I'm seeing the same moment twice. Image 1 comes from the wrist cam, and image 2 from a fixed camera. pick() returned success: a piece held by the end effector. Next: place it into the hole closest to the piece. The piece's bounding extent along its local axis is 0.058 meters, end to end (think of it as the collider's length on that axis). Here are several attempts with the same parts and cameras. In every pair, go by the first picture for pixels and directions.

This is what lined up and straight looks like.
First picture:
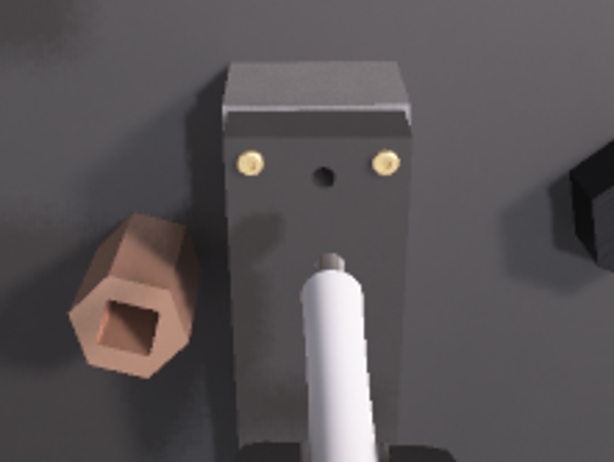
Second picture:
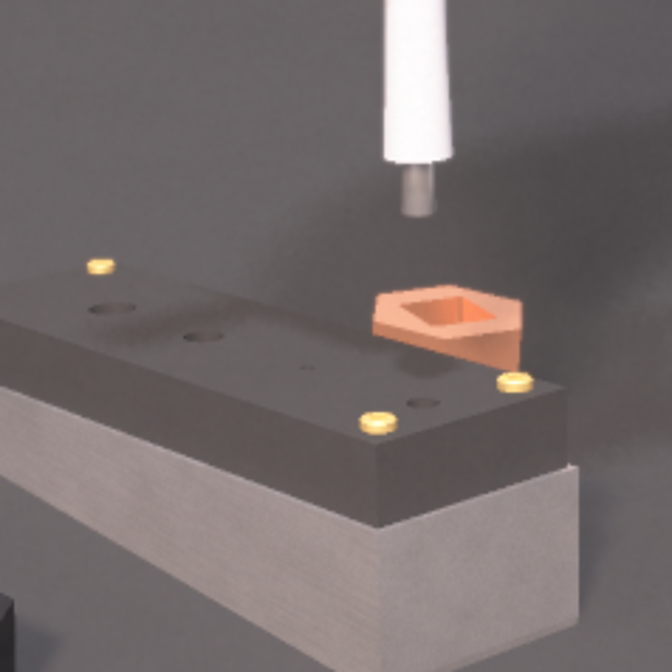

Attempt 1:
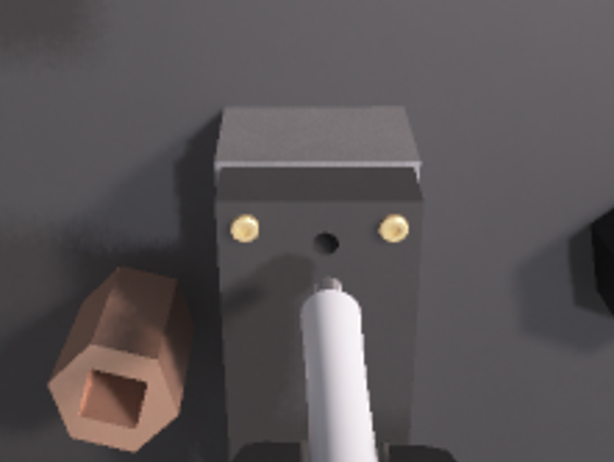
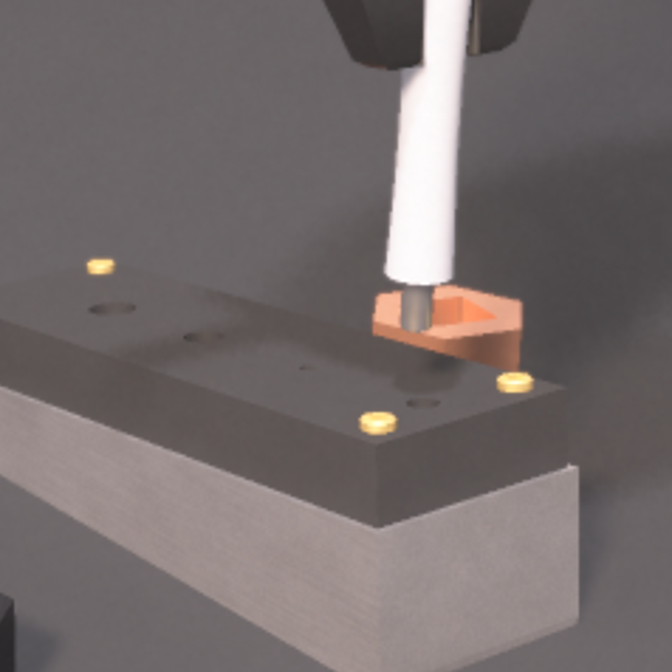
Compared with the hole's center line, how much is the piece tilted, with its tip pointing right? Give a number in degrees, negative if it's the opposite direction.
-1
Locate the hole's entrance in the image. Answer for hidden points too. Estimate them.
(325, 244)
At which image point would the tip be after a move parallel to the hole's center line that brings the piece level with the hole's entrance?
(325, 249)

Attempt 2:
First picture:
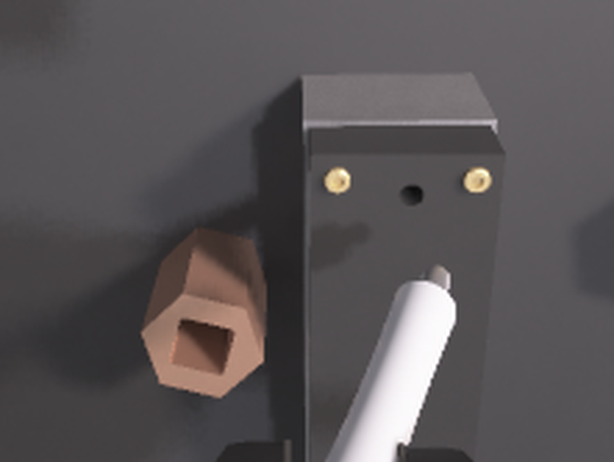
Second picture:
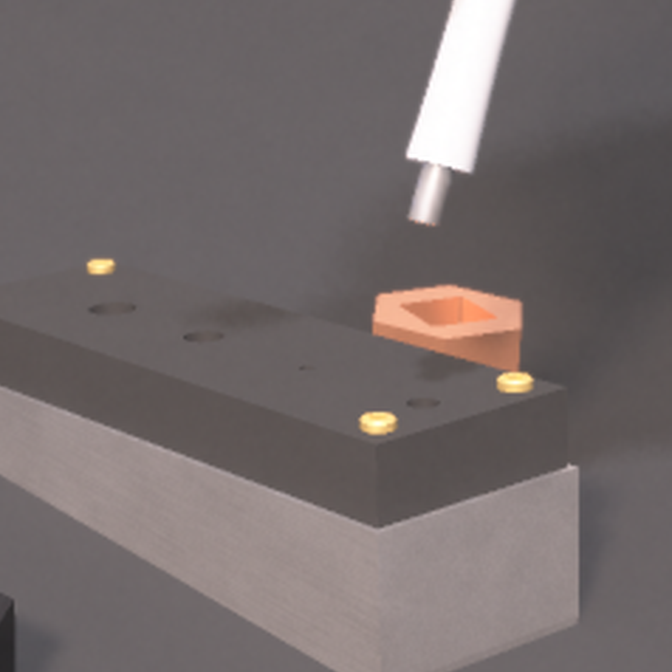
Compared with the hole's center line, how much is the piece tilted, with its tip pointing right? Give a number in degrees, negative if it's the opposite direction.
21
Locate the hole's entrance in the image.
(411, 195)
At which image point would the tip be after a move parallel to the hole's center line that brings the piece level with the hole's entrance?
(413, 189)

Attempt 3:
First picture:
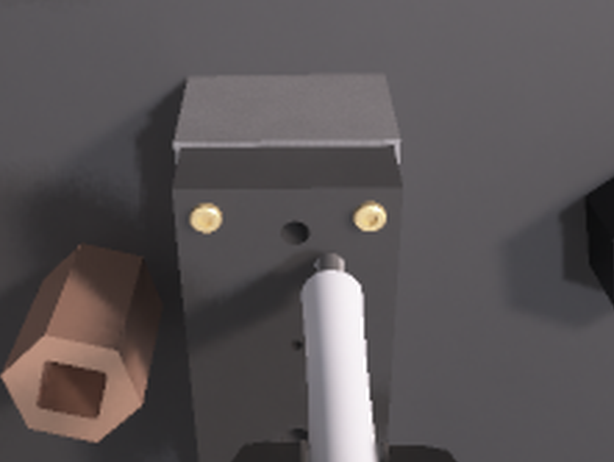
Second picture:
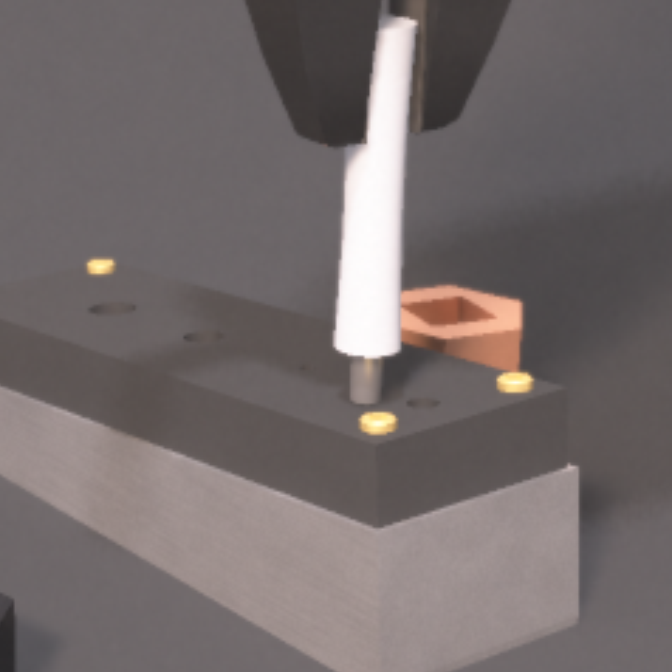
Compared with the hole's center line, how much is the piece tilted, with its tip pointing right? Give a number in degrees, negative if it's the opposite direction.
0
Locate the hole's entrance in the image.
(295, 233)
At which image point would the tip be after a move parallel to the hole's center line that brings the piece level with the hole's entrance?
(329, 261)

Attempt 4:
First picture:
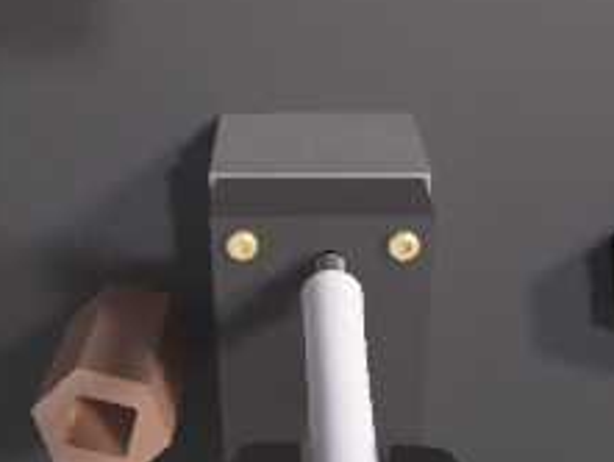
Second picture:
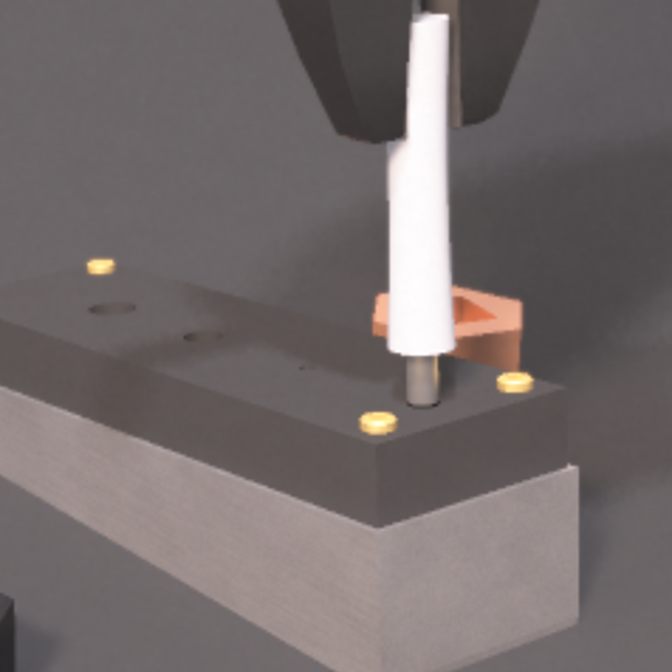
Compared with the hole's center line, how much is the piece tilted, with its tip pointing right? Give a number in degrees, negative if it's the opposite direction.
0
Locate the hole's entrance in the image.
(329, 262)
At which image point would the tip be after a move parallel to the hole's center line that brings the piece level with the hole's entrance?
(329, 262)
